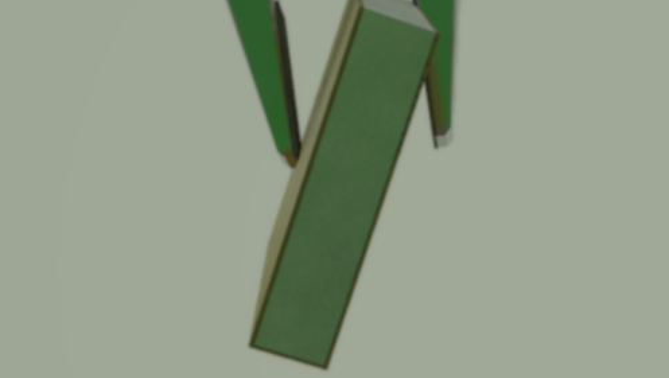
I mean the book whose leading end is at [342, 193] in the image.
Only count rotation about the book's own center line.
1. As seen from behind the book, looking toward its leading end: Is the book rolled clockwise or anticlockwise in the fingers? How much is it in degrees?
anticlockwise, 27°
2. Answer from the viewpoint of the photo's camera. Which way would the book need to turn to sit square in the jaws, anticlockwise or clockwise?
anticlockwise
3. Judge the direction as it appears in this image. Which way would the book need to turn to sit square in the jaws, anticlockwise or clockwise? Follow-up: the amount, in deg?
anticlockwise, 27°
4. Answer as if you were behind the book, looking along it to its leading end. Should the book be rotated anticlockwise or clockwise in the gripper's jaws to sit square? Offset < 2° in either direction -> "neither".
clockwise
